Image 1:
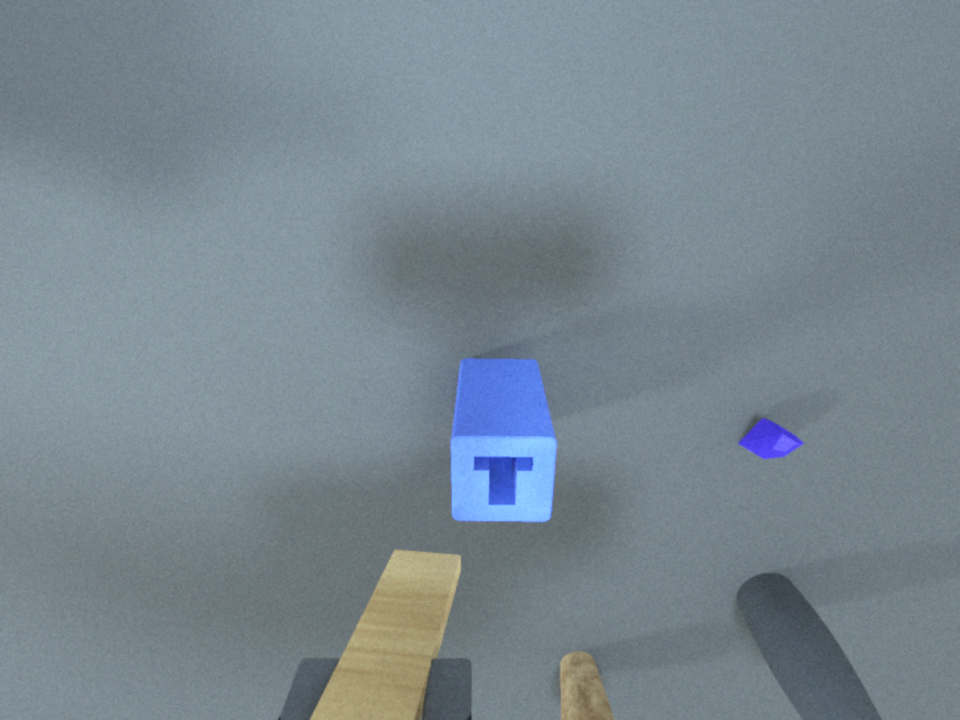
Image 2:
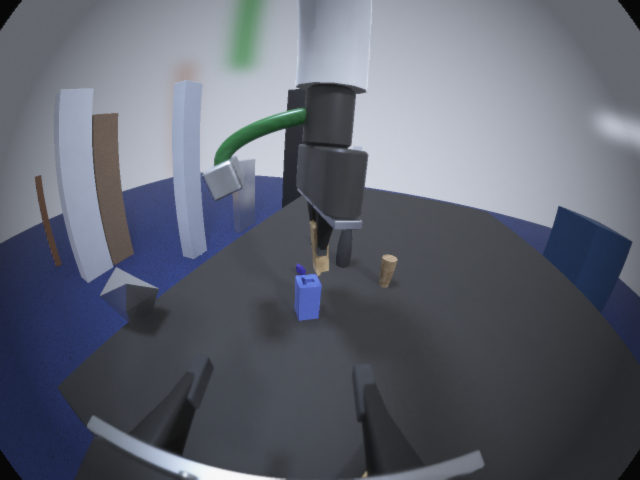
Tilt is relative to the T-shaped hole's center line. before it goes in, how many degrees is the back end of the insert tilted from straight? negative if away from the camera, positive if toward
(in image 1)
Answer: +9°
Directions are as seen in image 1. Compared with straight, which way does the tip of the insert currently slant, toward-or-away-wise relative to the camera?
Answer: Away from the camera
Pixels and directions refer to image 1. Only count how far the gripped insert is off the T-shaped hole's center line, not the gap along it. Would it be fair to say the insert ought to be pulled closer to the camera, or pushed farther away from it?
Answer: pulled
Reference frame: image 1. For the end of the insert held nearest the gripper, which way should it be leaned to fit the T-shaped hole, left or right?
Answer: right
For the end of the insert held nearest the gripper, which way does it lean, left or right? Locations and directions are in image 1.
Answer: left
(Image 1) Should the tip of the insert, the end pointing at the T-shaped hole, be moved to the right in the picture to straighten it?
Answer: No
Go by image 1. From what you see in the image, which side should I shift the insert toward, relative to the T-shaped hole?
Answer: The right
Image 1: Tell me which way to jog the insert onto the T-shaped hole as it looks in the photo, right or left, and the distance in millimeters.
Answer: Right, 15.5 millimeters
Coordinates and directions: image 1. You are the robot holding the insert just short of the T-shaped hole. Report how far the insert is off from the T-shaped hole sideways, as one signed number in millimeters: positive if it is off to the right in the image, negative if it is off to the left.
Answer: -15.5 mm
